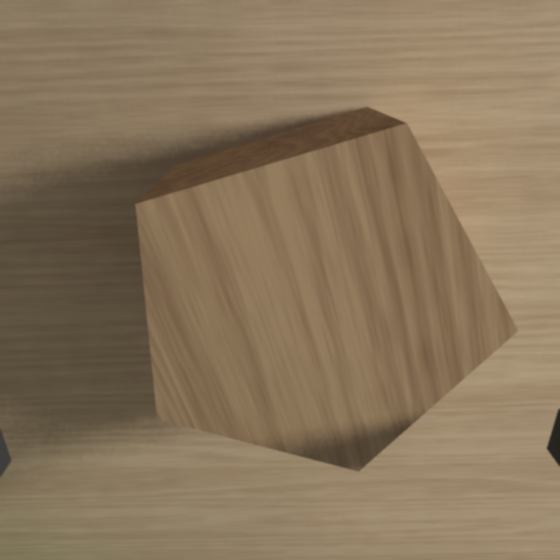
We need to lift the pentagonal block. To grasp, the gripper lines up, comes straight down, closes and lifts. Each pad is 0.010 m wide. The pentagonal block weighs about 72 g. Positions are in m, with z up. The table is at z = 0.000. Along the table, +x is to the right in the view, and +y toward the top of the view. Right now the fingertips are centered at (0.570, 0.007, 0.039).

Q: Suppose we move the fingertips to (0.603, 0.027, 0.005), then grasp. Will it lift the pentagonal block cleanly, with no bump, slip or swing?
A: No

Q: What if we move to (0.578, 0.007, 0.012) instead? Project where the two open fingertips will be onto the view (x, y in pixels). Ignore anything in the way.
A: (96, 361) and (527, 353)

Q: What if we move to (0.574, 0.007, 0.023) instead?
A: (61, 388) and (531, 378)
